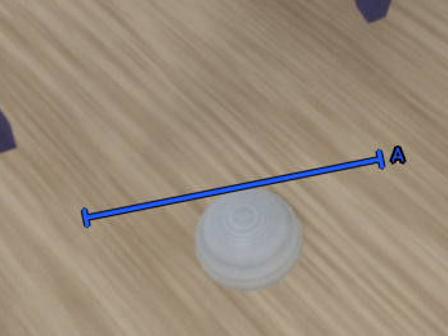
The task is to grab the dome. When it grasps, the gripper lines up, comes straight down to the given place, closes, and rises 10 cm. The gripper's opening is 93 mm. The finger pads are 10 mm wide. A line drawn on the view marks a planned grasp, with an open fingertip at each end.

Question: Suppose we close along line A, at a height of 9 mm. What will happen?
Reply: It slips out as the fingers close.
